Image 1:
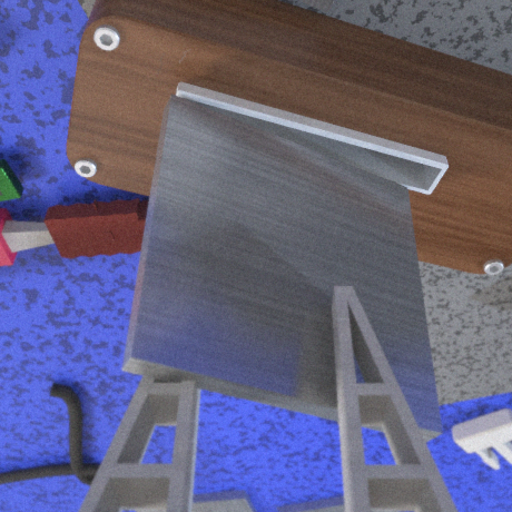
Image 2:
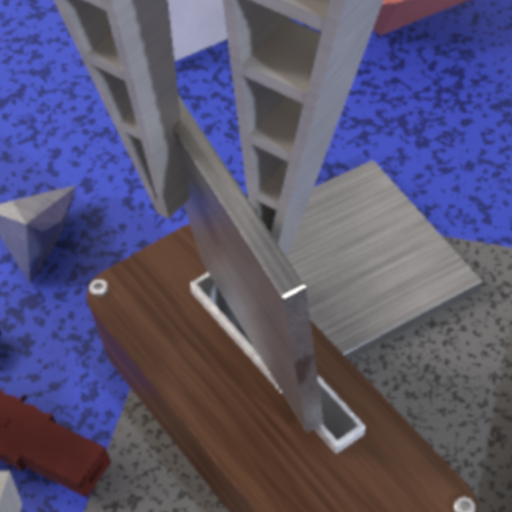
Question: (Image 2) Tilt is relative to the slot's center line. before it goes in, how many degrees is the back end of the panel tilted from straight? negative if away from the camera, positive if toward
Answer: +4.6°

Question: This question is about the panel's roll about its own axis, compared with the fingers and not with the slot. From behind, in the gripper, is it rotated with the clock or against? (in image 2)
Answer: with

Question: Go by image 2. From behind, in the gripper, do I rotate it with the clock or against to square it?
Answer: against

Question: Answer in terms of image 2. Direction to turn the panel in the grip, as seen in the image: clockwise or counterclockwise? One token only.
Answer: counterclockwise

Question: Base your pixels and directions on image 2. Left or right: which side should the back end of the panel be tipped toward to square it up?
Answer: Right

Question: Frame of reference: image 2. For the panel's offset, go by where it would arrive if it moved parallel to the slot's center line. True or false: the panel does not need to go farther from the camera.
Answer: True

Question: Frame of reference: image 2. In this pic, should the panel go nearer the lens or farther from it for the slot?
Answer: Nearer

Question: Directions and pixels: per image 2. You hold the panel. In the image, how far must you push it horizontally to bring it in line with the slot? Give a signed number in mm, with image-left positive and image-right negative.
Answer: -4 mm

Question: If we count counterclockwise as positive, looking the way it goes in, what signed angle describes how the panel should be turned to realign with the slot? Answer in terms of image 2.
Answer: 9.1°

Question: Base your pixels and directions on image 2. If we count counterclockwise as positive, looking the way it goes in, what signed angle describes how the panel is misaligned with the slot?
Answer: -9.1°

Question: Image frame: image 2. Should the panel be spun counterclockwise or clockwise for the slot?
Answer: Counterclockwise
